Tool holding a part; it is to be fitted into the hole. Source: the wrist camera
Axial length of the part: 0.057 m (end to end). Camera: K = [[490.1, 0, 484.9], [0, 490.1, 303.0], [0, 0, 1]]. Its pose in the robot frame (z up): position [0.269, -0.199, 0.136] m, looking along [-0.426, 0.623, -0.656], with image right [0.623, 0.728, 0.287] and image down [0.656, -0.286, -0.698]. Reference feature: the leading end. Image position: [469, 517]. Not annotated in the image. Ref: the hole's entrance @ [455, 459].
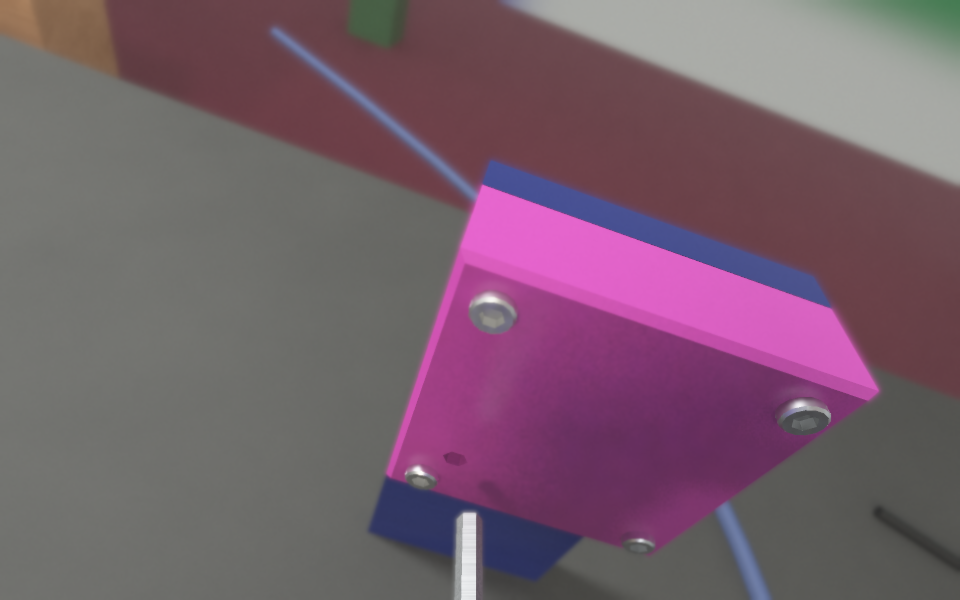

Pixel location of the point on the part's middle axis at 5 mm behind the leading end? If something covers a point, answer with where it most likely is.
[469, 554]
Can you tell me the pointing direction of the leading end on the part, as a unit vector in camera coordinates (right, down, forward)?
[-0.02, -0.62, 0.79]
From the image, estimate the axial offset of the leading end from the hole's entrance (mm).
7.9
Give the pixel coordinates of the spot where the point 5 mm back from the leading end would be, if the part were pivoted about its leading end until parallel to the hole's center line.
[462, 554]
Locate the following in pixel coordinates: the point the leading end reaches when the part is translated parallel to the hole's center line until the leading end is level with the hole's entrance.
[479, 465]
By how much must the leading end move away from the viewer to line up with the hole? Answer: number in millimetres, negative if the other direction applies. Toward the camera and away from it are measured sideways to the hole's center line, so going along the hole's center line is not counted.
-0.4
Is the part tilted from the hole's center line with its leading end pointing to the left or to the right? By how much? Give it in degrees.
9.4 degrees left
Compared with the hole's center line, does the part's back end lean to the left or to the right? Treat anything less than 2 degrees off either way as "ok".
Right
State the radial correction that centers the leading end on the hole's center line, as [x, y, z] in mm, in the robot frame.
[-2.8, -2.4, -0.2]
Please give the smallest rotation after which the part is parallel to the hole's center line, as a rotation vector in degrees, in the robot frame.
[4, 3, -9]
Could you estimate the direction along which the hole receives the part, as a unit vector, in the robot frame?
[-0.64, 0.77, 0.00]
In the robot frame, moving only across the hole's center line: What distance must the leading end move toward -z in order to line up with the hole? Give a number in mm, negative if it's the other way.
0.2
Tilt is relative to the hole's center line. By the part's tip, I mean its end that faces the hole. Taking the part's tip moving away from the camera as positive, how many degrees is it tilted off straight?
3.7°
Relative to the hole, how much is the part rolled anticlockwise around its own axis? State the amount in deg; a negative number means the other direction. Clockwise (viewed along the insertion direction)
15.6
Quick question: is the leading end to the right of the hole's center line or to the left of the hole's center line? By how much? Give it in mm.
3.7 mm right
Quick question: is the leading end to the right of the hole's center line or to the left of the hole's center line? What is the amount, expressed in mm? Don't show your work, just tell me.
3.7 mm right
